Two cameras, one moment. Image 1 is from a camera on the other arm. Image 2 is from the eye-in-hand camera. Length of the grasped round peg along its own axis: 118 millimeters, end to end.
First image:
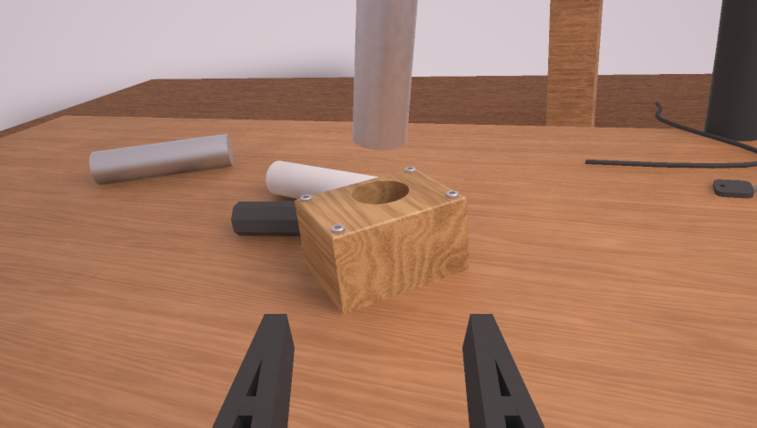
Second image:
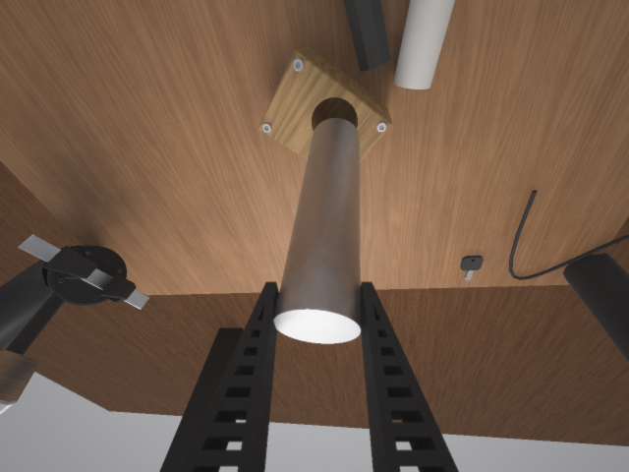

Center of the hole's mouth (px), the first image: (380, 191)
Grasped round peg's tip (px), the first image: (379, 139)
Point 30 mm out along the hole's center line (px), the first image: (375, 141)
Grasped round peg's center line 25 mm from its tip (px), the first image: (381, 94)
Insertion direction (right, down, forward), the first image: [0.09, 0.90, 0.43]
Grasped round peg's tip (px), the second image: (335, 141)
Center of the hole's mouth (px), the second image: (334, 122)
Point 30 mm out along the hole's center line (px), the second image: (331, 138)
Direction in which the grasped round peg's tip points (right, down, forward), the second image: [0.10, -0.76, 0.64]
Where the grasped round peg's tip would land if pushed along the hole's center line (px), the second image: (337, 124)
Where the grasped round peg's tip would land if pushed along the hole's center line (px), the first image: (384, 190)

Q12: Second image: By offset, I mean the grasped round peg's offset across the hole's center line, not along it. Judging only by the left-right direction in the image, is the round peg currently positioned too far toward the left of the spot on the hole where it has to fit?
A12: No

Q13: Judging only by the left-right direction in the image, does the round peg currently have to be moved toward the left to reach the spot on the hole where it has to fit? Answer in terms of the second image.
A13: Yes

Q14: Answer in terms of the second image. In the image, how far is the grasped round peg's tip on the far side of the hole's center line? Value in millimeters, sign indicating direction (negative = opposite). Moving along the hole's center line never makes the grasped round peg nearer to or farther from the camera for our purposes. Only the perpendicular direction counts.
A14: +0.9

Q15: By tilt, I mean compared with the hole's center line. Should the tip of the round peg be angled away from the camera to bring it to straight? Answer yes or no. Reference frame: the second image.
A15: yes

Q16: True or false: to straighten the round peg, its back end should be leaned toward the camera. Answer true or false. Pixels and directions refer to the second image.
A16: true

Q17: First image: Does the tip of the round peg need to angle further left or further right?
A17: Further right

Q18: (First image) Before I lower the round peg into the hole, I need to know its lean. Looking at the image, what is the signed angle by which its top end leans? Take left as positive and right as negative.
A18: -8°

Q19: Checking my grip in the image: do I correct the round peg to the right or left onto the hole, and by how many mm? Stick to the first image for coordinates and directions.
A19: Left, 2.4 mm
